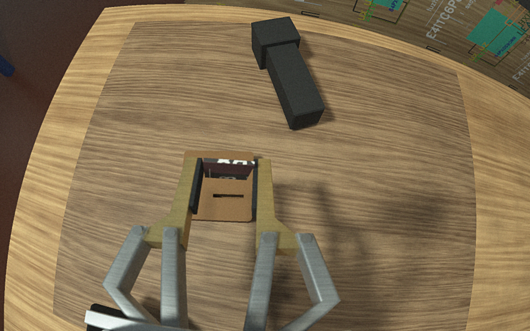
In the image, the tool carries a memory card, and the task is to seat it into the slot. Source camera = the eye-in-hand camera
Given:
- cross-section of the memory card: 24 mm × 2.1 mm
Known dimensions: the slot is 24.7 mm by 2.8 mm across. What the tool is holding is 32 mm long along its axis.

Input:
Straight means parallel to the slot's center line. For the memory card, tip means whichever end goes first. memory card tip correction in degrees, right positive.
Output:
9

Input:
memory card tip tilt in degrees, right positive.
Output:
-9

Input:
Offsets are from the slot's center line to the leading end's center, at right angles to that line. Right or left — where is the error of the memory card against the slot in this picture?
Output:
Right
